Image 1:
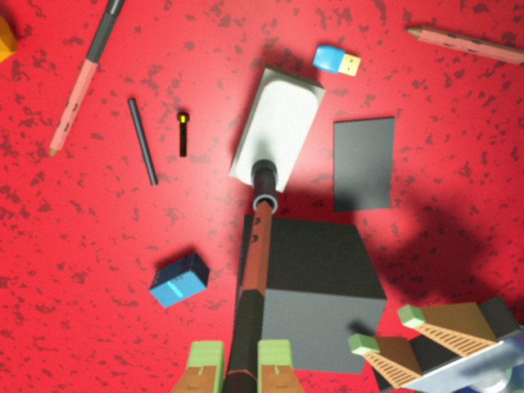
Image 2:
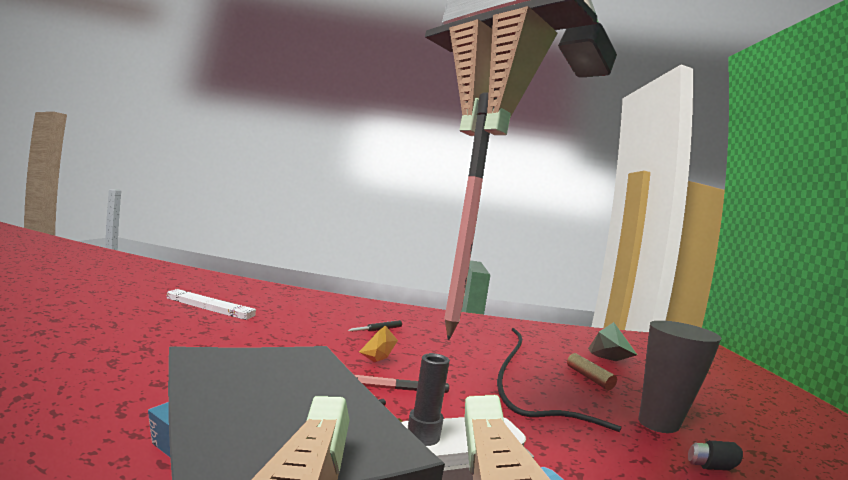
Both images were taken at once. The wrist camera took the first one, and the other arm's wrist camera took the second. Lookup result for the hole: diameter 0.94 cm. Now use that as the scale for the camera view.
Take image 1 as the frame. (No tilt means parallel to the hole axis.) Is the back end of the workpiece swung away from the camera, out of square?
No

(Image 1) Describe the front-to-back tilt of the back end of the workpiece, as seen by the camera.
Leaning toward the camera

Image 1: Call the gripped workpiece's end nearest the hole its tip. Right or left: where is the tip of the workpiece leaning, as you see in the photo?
right

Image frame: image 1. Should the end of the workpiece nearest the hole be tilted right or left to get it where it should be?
left

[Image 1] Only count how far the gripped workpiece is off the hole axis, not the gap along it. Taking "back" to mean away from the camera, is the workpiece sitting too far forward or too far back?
too far forward
